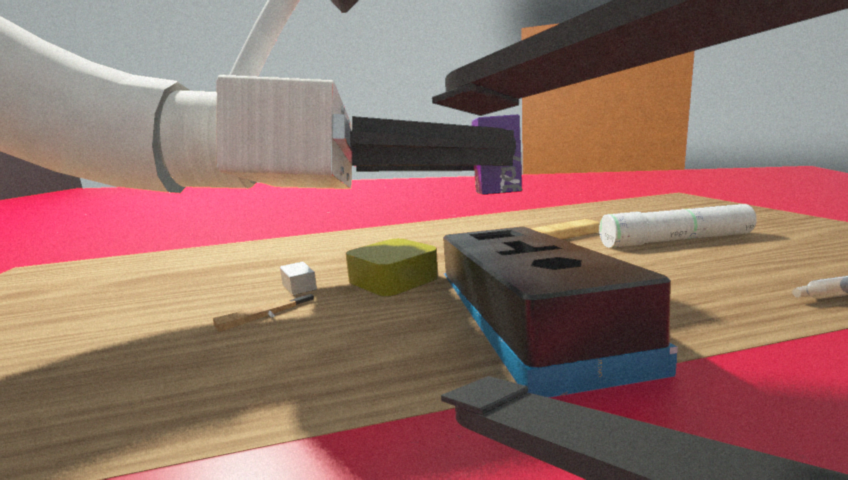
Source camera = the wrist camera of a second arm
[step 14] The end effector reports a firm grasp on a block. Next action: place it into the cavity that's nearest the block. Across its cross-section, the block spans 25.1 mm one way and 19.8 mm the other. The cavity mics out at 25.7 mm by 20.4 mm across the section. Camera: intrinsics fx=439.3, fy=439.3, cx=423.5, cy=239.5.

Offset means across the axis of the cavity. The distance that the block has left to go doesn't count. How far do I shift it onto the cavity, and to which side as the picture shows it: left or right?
2.7 mm to the left
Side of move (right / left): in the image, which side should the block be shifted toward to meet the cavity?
Left
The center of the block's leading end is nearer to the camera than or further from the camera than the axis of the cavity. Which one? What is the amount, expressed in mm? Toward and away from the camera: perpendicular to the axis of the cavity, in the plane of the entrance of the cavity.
Can't tell exactly from this view: somewhere between 10.0 mm nearer and 5.0 mm further. I'd look again from closer, or from another side.
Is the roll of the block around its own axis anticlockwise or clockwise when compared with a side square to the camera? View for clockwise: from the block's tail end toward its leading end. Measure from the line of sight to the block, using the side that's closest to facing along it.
anticlockwise
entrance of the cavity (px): (496, 234)
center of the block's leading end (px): (498, 192)
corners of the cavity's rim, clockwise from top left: (472, 234), (509, 230), (521, 235), (481, 239)
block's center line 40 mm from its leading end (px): (495, 127)
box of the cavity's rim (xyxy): [472, 230, 521, 239]
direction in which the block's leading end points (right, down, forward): [0.08, 0.98, 0.17]
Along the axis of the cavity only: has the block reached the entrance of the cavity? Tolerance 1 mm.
no
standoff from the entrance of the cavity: 26.1 mm
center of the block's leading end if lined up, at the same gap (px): (494, 193)
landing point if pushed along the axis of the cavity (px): (500, 233)
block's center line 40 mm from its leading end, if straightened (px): (495, 126)
